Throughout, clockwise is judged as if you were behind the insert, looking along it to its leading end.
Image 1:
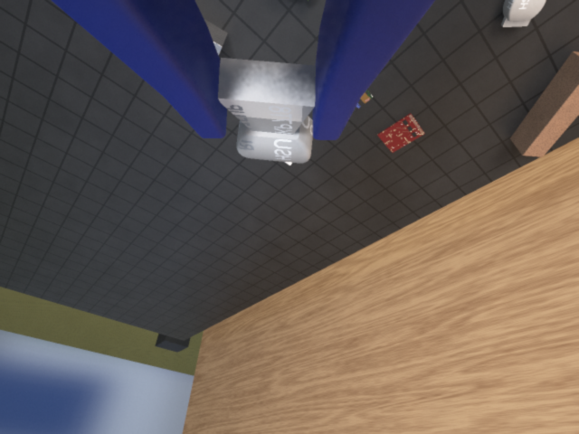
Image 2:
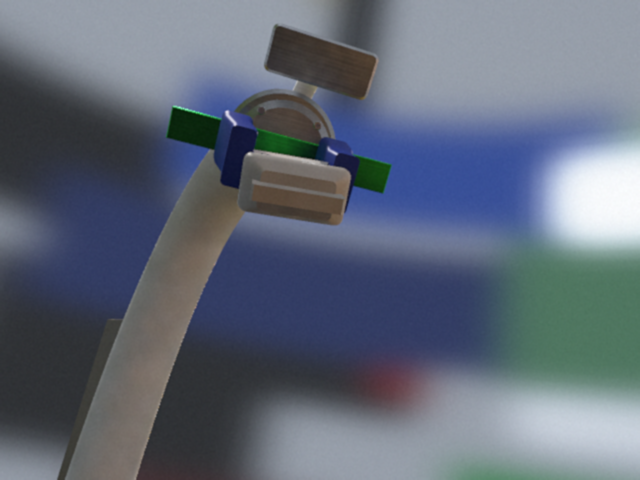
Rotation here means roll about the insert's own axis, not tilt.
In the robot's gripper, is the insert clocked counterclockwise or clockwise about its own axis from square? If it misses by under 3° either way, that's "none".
clockwise
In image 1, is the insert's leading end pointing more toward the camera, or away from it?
away
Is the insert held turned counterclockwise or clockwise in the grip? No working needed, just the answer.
clockwise
